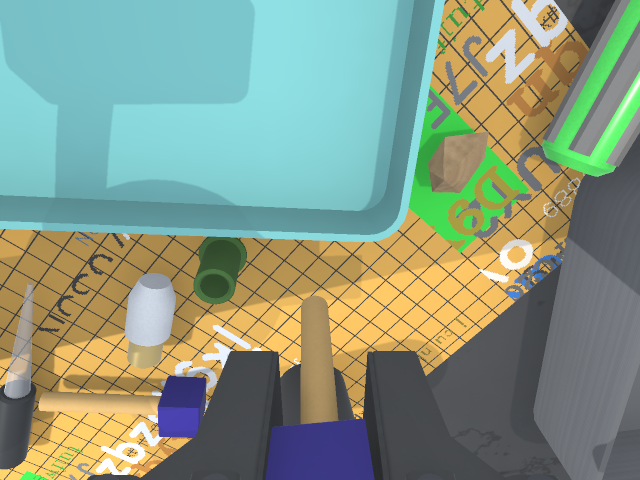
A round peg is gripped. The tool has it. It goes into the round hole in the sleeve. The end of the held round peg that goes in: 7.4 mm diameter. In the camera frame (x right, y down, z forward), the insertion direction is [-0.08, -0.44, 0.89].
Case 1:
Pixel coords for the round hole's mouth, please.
(214,287)
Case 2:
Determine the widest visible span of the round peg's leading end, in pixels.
27
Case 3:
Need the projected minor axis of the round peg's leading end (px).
22
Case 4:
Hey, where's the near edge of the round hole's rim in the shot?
(214,275)
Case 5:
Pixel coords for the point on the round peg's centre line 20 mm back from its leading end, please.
(316,356)
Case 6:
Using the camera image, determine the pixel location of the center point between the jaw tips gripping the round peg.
(322,388)
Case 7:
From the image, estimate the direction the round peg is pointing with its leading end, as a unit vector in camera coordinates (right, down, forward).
[-0.04, -0.45, 0.89]
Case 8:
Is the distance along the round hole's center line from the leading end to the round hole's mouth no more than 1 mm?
No
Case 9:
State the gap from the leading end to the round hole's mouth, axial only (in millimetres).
20.9
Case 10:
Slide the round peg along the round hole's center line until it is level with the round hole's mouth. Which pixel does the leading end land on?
(310,269)
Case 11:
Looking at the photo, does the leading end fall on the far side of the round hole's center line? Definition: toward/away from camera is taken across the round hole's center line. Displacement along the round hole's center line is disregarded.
No
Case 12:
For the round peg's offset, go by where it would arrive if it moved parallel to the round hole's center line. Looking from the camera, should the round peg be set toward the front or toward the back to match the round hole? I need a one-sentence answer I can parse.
It should be set toward the back.
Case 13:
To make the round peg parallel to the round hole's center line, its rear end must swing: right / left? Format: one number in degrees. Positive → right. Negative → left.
+2.0
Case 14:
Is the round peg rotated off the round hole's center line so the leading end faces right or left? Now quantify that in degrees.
2.0 degrees right
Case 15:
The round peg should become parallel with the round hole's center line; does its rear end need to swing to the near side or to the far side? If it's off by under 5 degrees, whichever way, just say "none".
none
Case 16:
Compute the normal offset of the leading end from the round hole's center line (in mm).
31.2
